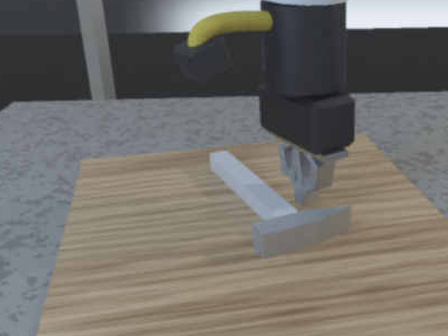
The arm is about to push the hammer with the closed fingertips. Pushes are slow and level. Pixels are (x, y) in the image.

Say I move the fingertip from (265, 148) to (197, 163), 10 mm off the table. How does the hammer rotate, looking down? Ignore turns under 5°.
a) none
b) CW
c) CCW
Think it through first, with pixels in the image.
In the image, it goes mostly left.
The center of mass is at (290, 225).
The push's line passes above the center of mass.
Pushing left, above the center of mass, turns it counterclockwise.
Answer: c
